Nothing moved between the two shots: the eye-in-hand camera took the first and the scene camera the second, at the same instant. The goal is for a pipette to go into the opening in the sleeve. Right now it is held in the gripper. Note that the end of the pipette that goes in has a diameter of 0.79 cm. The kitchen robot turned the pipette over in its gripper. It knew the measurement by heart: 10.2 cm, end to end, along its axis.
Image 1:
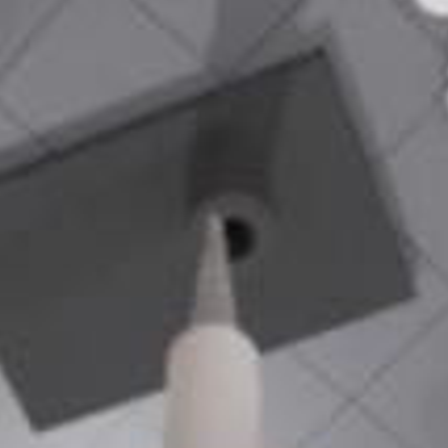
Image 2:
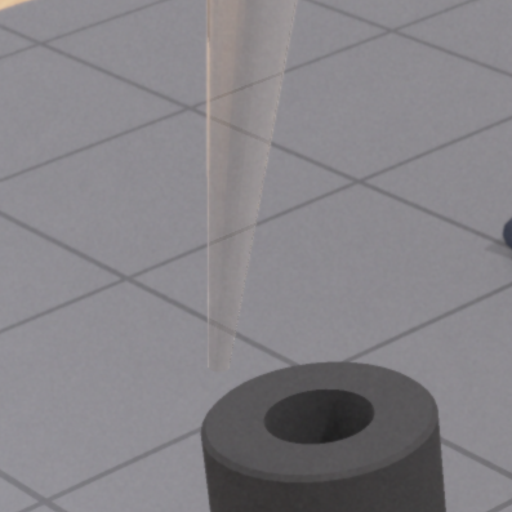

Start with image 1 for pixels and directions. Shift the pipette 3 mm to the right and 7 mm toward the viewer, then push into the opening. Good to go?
No. That move goes the wrong way. Tilt the pipette's back end 11 degrees toward the viewer, pivoting on its leading end. Shift the pipette 3 mm to the right and 7 mm away from the viewer. Then push it straight in.
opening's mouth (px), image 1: [232, 239]
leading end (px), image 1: [215, 216]
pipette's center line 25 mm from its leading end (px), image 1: [214, 296]
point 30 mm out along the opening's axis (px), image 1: [235, 306]
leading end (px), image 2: [218, 366]
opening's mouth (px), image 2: [319, 416]
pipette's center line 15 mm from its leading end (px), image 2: [235, 184]
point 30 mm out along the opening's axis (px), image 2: [282, 45]
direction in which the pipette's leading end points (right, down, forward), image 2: [-0.13, 0.88, 0.46]
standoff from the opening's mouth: 6 mm
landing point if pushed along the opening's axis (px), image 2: [226, 437]
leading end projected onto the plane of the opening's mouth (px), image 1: [215, 205]

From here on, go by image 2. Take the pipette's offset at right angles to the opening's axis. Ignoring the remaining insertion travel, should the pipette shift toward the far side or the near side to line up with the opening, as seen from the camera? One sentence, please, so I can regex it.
It should shift toward the far side.

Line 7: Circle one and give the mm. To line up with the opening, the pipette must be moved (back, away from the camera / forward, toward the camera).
Back, away from the camera, 2 mm

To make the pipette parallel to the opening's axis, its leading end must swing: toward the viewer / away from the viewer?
toward

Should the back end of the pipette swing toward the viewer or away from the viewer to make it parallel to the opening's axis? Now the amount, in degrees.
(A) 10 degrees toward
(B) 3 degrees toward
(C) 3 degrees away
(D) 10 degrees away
C
